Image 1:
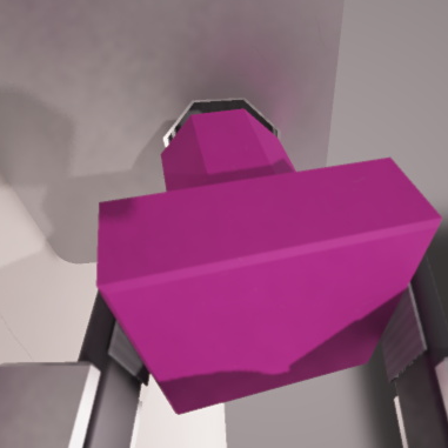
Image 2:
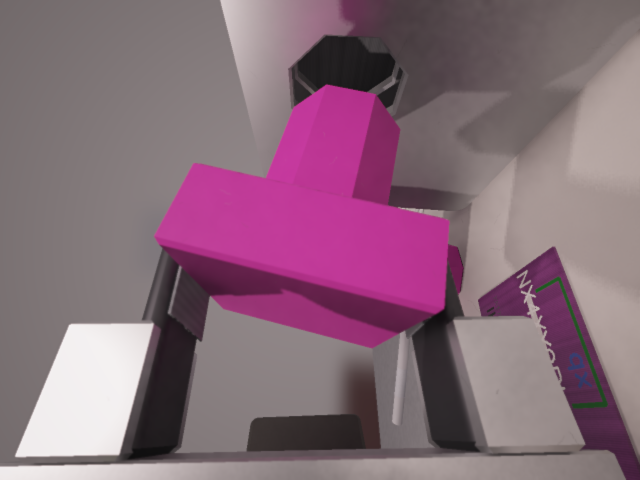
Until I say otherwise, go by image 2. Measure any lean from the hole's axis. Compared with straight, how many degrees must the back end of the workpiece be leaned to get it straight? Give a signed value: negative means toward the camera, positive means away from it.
+4°
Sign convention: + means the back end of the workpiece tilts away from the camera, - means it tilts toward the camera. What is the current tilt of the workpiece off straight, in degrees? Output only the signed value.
-4
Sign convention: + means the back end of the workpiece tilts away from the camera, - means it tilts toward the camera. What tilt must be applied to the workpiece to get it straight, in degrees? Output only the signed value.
+4
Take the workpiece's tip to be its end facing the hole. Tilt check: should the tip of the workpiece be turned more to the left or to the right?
left
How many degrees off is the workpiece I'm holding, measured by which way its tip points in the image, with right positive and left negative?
9°
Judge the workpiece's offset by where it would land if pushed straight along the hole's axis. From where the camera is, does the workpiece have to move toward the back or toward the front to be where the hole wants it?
front
